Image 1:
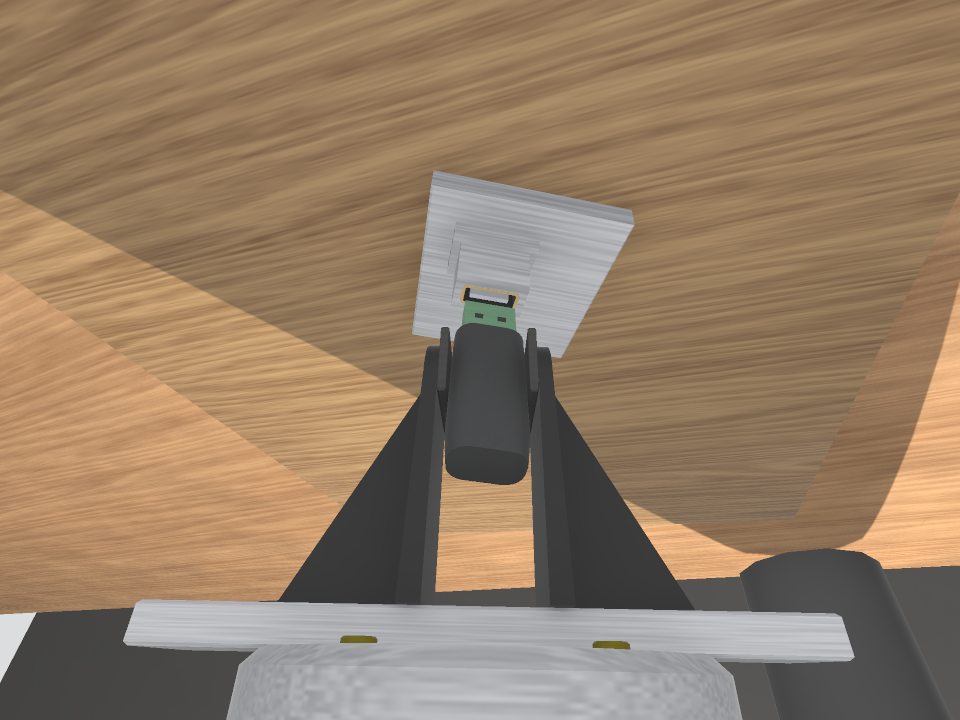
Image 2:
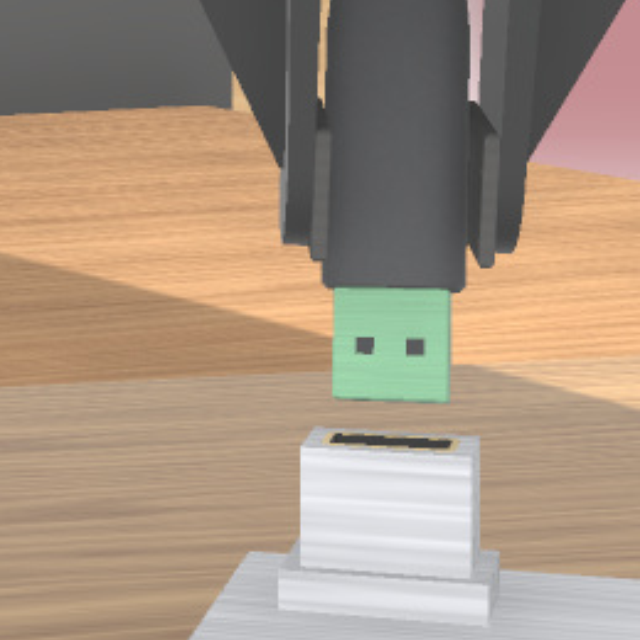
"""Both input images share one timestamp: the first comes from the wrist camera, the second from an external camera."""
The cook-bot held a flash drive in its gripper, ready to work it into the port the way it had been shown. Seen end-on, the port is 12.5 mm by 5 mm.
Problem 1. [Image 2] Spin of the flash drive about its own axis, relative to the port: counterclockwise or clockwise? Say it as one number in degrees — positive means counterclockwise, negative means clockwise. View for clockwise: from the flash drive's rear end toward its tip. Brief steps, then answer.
Across its tip, its midline runs from x=333, y=398 to x=448, y=403
Matched to the port, that would run from x=334, y=398 to x=448, y=403
So it's rolled about 1° counterclockwise
Answer: 1
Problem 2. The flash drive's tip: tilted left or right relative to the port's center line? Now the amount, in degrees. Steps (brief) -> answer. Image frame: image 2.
Tip at x=390, y=401
30 mm back along its center line: x=396, y=124
If it were straight, that would be at x=391, y=122
The difference has a component of 4.5 px right
At about 9.62 px/mm, that's 4.5 / 9.62 = 0.5 mm
Its rear end leans asin(0.5 / 30) = 1° that way, so its tip points left
Answer: 1° left
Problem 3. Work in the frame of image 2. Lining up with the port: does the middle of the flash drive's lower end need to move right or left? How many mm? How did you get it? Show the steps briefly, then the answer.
Tip at x=390, y=401, port at x=390, y=441
Gap along the axis ≈ 4.4 mm
Pushed straight in, it lands at x=390, y=441
Its miss has a component of 0.2 px right
Scale that way ≈ 9.63 px/mm
Offset = 0.2 / 9.63 = 0.0 mm
Answer: 0.0 mm
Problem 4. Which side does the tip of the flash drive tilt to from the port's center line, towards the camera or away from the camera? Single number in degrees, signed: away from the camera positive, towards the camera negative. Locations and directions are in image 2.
-15
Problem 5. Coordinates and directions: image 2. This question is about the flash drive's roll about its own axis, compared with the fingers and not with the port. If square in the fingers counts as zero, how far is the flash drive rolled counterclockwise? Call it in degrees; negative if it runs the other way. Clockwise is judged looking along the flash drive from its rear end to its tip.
-11
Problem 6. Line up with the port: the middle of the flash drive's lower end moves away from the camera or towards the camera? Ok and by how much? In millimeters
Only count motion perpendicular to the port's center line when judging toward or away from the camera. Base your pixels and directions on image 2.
0.1 mm towards
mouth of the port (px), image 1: x=489, y=298
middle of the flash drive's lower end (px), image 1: x=488, y=311
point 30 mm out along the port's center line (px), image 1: x=483, y=403
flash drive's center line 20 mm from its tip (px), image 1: x=488, y=365
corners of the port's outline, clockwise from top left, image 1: x=466, y=287, x=516, y=295, x=511, y=309, x=462, y=300
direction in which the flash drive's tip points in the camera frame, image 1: [0.02, -0.64, 0.77]
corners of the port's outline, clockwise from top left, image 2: x=334, y=433, x=453, y=440, x=448, y=450, x=328, y=443
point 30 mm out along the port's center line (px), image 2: x=391, y=163
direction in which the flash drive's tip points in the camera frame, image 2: [-0.05, 0.99, -0.14]
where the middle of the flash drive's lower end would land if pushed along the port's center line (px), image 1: x=489, y=298
